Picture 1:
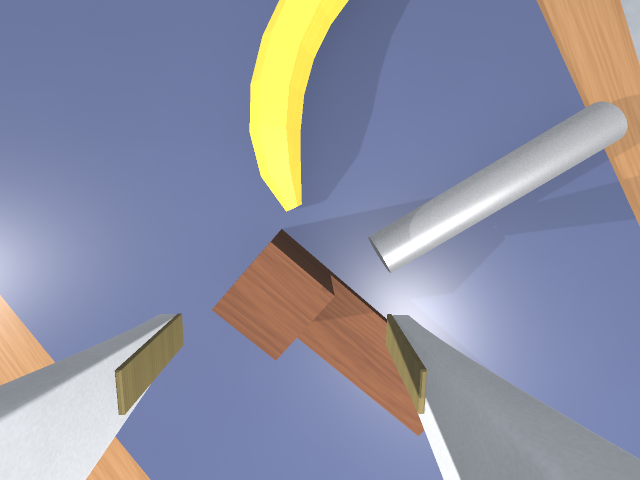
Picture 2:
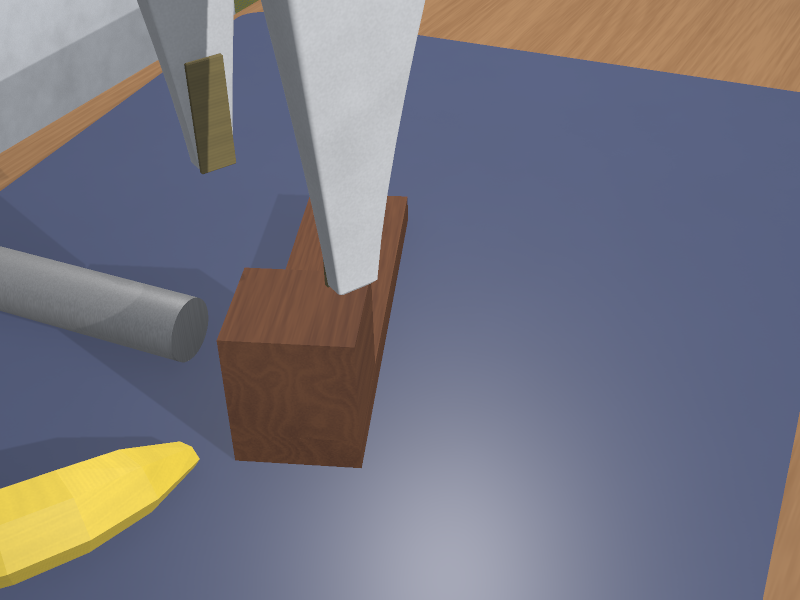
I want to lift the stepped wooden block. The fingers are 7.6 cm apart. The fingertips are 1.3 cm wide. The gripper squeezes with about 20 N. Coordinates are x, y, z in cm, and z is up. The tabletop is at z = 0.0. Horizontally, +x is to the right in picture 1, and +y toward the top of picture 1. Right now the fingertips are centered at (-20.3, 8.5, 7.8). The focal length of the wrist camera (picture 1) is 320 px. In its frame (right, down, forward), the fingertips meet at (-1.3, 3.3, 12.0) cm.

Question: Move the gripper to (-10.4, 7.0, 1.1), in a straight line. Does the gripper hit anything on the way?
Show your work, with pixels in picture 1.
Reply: Path of the gripper's tip: (285, 329) to (462, 303)
Height above the table: 7.8 cm to 1.1 cm
After 5.1 cm, a finger hits the stepped wooden block at (296, 327).
Answer: Yes.

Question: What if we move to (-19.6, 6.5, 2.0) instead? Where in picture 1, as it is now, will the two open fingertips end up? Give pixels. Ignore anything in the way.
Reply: (240, 317) and (375, 318)

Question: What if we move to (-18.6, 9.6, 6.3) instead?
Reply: (239, 288) and (420, 288)

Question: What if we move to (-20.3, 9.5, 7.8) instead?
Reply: (181, 303) and (387, 303)

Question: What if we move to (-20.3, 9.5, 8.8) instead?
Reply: (170, 311) and (393, 312)

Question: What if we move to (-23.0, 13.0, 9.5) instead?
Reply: (61, 209) and (316, 211)

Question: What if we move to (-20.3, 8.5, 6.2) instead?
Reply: (199, 312) and (377, 312)

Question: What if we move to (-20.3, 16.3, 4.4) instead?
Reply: (203, 129) and (374, 131)

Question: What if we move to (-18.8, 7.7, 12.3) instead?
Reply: (174, 438) and (490, 436)
